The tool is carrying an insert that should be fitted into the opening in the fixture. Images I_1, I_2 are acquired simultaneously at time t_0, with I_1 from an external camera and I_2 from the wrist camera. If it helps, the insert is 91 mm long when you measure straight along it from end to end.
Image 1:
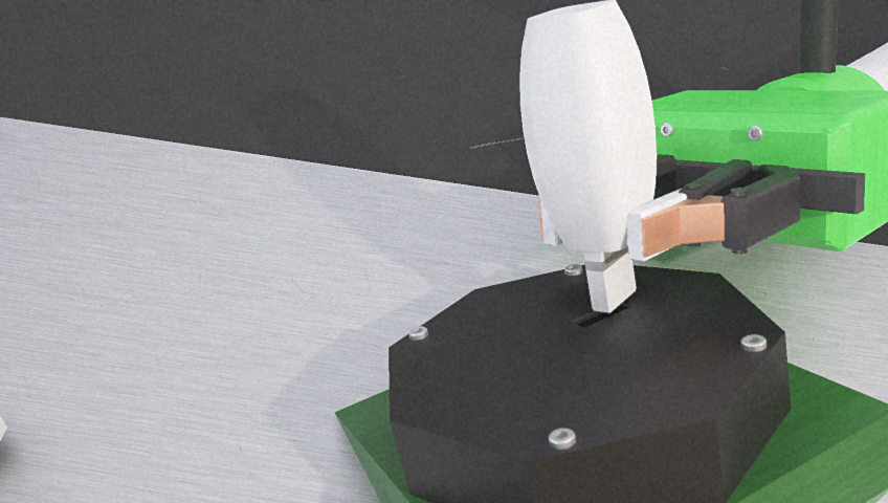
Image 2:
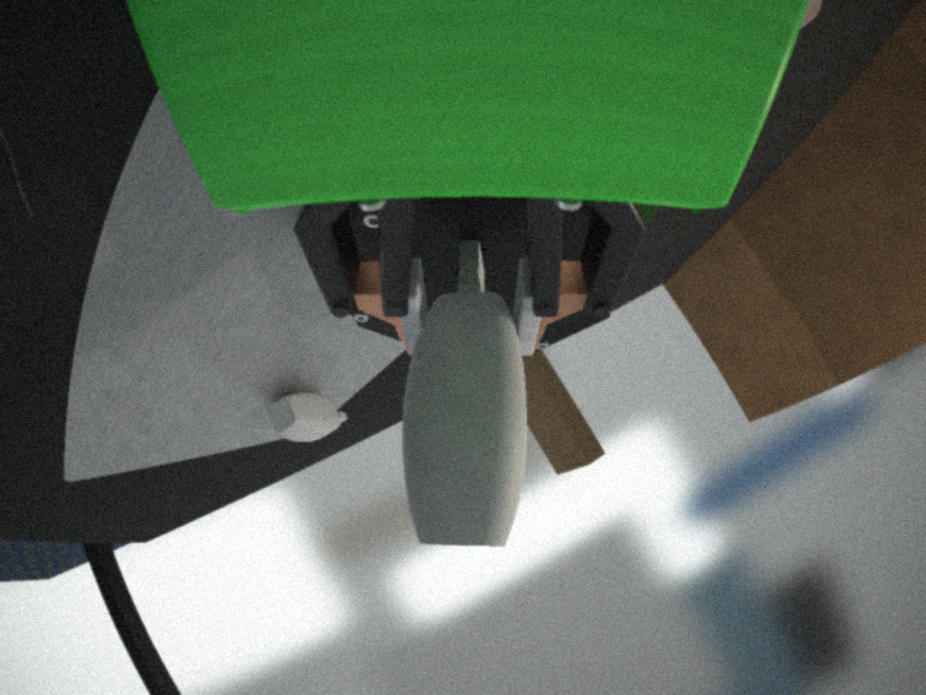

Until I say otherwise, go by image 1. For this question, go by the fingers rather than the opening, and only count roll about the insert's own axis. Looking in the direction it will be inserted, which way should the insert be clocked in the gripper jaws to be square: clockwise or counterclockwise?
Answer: Clockwise
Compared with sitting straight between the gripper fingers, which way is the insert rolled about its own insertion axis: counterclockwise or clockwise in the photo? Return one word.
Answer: counterclockwise
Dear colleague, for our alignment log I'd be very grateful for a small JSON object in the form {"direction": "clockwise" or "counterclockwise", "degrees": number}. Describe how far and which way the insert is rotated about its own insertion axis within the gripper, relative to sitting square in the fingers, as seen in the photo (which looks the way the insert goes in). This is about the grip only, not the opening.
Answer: {"direction": "counterclockwise", "degrees": 7}
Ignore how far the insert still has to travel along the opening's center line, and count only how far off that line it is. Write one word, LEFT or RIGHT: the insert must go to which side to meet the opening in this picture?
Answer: LEFT
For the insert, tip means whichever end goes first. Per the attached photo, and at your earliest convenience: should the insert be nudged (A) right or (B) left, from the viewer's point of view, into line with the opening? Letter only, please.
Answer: B
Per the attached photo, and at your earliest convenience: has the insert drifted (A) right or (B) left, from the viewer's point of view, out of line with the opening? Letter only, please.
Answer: A
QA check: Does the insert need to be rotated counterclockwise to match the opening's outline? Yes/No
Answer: No
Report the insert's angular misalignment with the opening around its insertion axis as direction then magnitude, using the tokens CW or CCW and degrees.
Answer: CCW 23
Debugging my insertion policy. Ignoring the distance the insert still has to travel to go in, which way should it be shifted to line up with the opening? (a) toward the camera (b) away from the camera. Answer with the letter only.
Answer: a
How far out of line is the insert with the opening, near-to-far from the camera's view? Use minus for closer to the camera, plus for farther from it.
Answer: +3.9 mm
